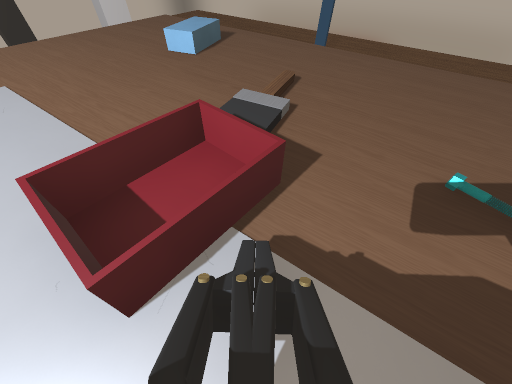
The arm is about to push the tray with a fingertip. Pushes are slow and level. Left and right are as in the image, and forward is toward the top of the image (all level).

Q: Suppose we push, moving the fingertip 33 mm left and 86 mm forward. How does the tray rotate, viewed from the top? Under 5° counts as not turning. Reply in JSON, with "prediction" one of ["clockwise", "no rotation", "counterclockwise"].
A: {"prediction": "counterclockwise"}

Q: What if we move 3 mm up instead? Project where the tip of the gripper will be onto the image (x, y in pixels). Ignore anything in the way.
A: [255, 253]

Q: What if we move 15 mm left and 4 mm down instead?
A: [231, 258]

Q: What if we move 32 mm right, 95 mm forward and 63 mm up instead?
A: [304, 81]
